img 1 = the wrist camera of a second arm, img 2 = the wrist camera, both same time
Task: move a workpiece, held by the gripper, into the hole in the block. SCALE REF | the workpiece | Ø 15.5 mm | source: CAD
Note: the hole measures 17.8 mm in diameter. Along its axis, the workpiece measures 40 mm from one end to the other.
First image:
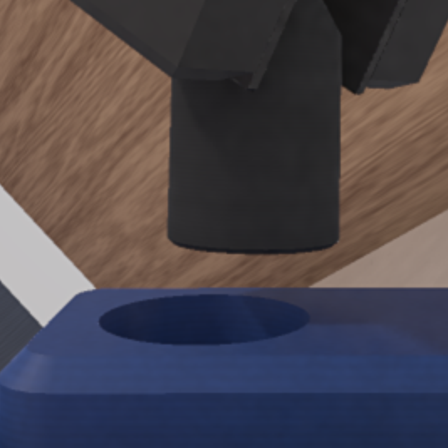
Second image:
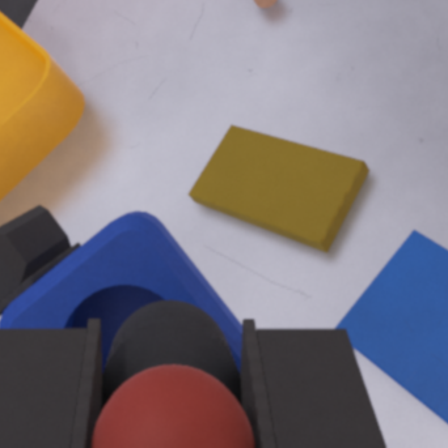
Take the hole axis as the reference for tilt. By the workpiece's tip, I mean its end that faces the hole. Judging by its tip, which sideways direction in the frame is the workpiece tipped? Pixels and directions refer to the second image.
Left

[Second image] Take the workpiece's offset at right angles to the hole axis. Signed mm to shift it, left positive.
6 mm

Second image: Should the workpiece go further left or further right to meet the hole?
left
